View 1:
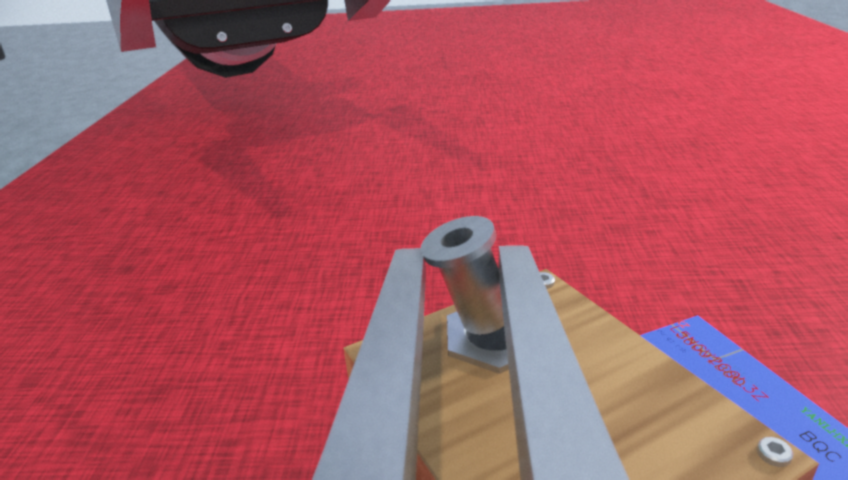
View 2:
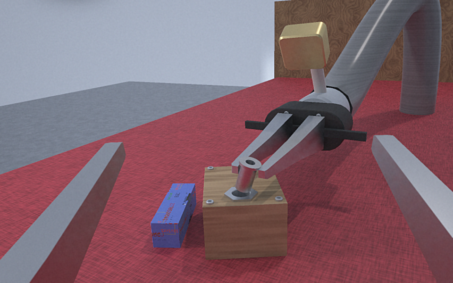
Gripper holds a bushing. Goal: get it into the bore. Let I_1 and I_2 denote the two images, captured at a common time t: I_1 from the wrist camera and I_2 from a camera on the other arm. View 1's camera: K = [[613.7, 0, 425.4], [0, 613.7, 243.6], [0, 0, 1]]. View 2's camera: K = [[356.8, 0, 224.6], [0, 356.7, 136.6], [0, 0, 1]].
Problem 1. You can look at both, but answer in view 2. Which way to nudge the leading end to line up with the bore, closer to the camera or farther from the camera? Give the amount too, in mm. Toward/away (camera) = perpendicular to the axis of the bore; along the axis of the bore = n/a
Farther, 0.7 mm
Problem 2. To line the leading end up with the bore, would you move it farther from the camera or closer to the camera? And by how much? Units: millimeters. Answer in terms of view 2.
Farther, 0.7 mm
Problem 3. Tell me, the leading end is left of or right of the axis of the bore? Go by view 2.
Right
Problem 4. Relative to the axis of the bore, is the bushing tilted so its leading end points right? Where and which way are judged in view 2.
No
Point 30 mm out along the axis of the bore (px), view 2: (240, 156)
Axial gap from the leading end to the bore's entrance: 4.4 mm
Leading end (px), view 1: (487, 316)
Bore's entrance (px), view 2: (241, 192)
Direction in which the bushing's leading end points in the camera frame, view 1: [0.34, 0.81, 0.47]
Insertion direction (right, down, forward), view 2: [0.04, 0.96, 0.29]
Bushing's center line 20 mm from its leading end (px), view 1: (461, 248)
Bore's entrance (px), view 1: (494, 330)
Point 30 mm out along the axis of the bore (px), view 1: (495, 222)
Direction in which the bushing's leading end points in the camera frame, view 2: [-0.22, 0.88, 0.41]
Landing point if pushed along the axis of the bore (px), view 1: (487, 330)
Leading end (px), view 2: (242, 187)
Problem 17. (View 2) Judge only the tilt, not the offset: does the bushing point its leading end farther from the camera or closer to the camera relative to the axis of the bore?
Farther
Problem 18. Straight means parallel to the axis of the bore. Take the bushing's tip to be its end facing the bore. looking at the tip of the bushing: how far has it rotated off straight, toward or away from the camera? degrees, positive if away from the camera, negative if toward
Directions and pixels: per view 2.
+8°
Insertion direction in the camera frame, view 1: [0.05, 0.86, 0.51]
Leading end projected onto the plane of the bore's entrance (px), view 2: (243, 193)
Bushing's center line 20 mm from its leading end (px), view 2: (249, 165)
